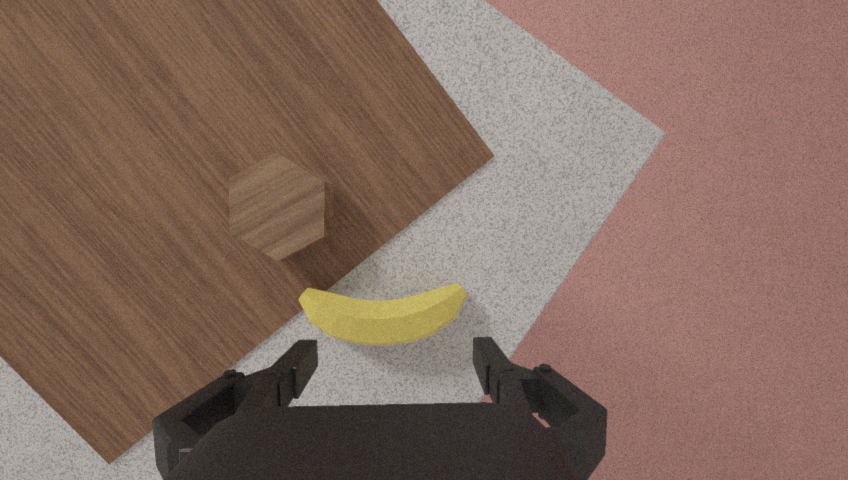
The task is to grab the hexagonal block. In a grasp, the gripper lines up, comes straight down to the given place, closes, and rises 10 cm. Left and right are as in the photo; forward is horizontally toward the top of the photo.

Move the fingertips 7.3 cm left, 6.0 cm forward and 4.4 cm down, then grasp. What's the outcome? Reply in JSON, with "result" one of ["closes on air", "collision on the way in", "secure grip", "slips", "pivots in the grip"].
{"result": "secure grip"}

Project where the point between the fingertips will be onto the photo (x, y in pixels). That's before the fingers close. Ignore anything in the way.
(281, 228)

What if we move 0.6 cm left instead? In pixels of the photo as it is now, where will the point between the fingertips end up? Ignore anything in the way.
(384, 351)
